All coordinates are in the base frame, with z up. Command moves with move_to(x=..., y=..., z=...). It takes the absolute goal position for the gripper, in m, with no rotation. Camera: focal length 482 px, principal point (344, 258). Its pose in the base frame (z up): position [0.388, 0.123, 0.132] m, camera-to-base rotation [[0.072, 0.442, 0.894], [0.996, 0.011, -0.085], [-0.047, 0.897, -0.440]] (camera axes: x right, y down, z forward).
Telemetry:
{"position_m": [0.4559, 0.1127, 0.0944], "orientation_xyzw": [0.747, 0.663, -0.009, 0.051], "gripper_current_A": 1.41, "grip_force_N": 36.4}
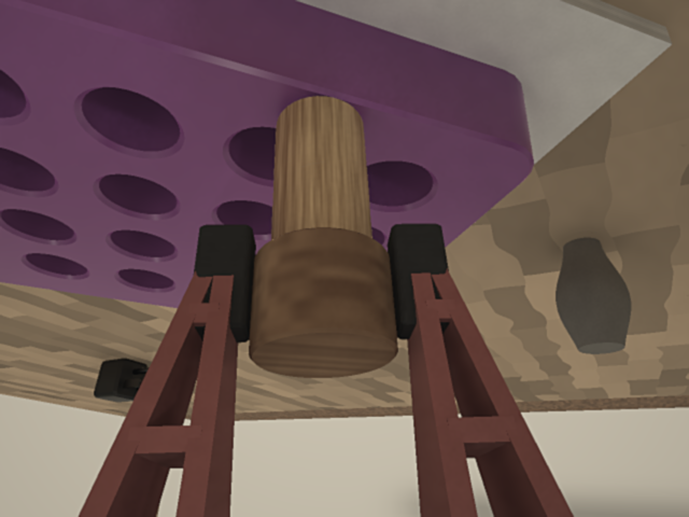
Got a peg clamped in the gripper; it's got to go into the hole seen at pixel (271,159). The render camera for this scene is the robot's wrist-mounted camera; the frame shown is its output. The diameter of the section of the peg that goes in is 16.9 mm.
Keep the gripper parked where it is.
move_to(x=0.4559, y=0.1127, z=0.0944)
